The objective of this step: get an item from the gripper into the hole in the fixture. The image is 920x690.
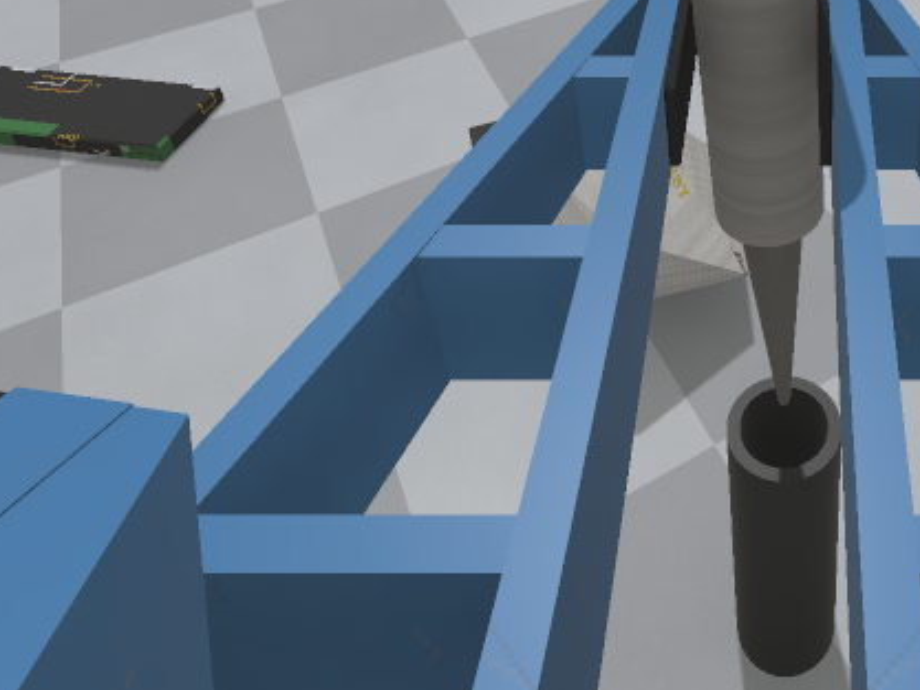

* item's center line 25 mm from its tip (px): (774,265)
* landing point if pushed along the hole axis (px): (784,420)
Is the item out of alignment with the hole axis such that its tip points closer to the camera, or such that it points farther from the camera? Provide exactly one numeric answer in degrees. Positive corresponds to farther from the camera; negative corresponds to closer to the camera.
0.2
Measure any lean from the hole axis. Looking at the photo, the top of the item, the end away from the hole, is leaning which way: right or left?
left
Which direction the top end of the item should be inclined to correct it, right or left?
It should be inclined to the right.
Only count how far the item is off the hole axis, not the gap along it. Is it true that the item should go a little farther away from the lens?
No
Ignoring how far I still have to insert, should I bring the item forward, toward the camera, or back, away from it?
I should bring it forward.
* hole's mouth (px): (784,426)
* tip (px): (784,400)
